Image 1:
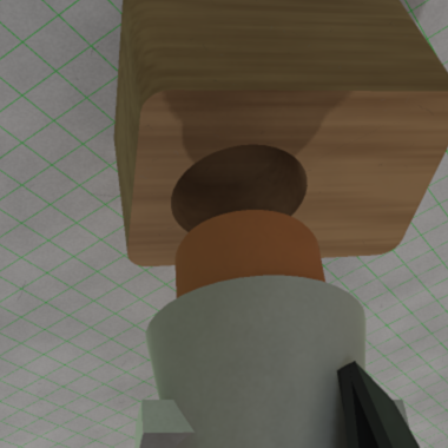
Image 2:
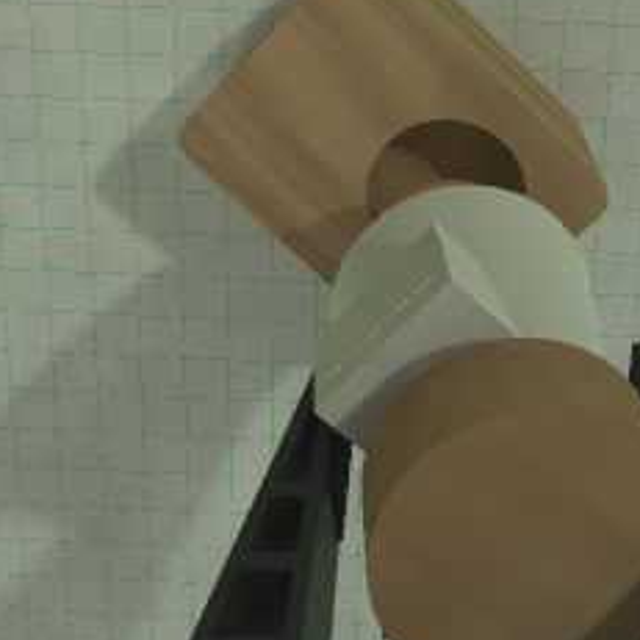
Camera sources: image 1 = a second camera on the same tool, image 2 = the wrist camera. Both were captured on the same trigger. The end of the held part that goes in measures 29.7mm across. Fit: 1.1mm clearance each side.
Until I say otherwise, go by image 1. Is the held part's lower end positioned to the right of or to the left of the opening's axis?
left

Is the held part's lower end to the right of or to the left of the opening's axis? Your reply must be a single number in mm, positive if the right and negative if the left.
-1.7

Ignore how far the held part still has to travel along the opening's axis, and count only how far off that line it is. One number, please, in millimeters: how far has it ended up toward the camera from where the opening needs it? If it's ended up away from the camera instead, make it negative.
+3.4 mm

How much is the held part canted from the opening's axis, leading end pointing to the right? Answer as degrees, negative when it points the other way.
7

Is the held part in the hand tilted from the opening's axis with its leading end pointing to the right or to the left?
right

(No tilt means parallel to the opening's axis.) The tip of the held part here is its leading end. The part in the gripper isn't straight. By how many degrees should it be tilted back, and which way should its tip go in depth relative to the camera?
4°, tip away from the camera
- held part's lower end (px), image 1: (246, 250)
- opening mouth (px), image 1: (239, 196)
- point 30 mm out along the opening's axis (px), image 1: (269, 304)
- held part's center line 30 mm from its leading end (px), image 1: (262, 389)
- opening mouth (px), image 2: (446, 196)
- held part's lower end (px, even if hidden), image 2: (446, 255)
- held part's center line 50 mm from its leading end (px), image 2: (499, 433)
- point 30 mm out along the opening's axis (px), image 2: (445, 266)
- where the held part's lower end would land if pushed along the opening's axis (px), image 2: (446, 214)
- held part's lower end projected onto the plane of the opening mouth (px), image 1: (229, 188)

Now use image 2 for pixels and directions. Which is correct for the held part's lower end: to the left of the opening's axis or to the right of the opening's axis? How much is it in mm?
right, 0.2 mm

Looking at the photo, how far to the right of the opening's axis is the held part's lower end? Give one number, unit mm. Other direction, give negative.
0.2
